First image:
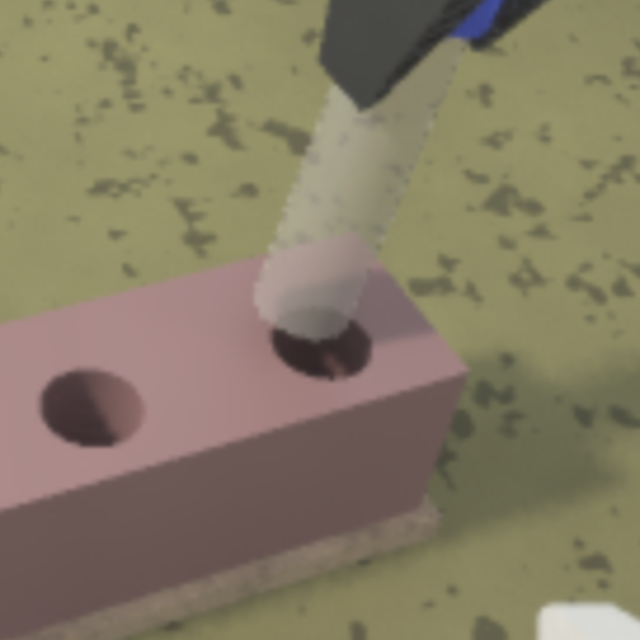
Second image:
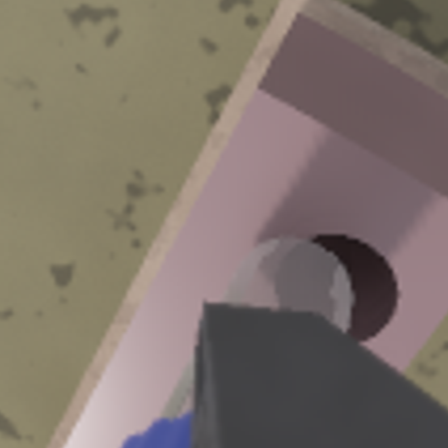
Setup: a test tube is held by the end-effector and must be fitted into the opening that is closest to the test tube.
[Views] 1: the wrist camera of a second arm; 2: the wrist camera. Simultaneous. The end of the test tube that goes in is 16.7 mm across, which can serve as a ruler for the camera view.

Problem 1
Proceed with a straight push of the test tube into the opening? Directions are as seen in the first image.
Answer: Not yet. Swing the test tube's tail end 6.0° to the left and 9.0° nearer to the camera, pivoting on its leading end. Move the test tube 5 mm to the right and 3 mm nearer to the camera. Then slide it straight in.
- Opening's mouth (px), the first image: [321, 342]
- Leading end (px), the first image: [298, 312]
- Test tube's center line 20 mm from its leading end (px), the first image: [336, 218]
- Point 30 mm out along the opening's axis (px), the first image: [357, 212]
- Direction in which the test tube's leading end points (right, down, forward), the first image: [-0.18, 0.76, 0.63]
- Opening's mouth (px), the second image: [336, 291]
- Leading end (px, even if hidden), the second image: [292, 293]
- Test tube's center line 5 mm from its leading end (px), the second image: [288, 306]
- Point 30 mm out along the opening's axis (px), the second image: [303, 416]
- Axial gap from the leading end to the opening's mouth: 3 mm
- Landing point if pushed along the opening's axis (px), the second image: [295, 282]
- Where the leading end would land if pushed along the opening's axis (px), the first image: [295, 324]
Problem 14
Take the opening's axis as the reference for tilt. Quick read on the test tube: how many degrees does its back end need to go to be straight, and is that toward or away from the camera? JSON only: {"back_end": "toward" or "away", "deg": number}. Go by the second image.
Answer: {"back_end": "away", "deg": 10.8}
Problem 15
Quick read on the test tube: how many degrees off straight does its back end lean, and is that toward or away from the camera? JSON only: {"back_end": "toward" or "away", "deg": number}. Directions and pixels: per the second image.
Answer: {"back_end": "toward", "deg": 10.8}
